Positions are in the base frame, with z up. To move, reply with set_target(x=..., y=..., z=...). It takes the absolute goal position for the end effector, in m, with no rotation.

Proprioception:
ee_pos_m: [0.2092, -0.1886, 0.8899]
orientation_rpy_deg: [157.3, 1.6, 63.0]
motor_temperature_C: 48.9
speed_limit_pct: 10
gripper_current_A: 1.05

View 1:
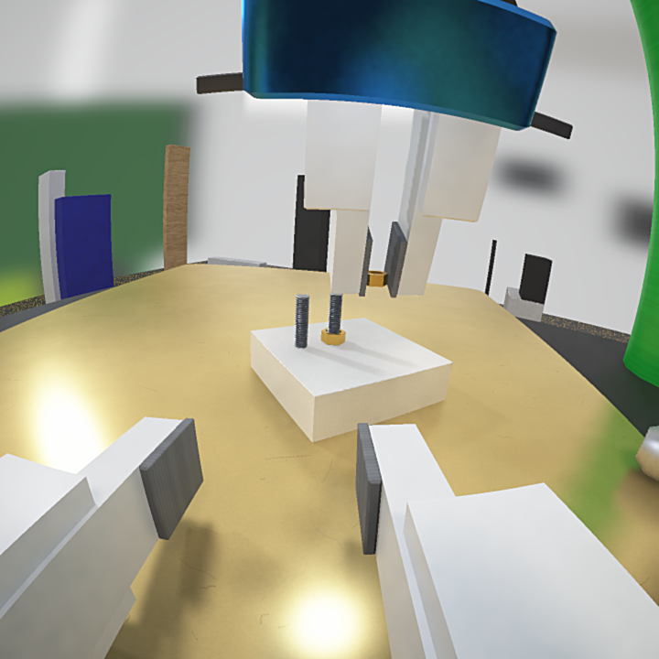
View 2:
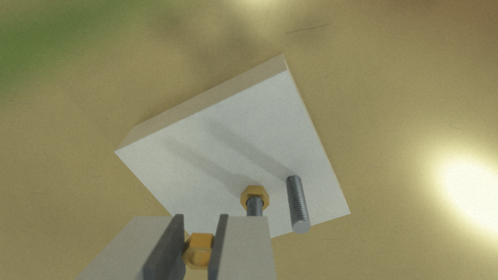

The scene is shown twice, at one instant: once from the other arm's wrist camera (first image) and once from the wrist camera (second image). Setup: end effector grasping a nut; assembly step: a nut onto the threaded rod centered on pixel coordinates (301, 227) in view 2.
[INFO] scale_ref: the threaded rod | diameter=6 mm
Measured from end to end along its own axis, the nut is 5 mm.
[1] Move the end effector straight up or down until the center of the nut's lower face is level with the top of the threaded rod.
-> set_target(x=0.2092, y=-0.1886, z=0.8836)
